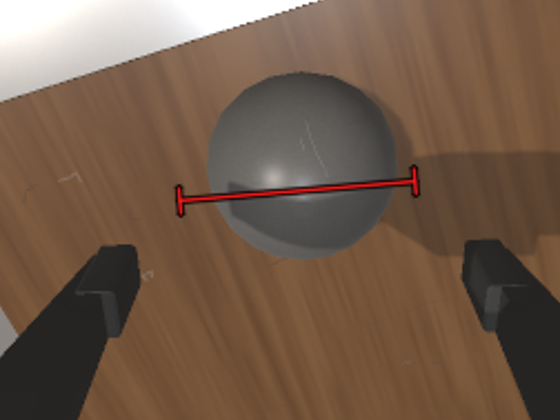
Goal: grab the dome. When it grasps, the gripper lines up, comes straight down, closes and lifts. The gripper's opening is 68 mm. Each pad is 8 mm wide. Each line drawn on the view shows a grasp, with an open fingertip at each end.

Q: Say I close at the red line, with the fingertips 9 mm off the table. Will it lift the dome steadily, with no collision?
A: Yes.
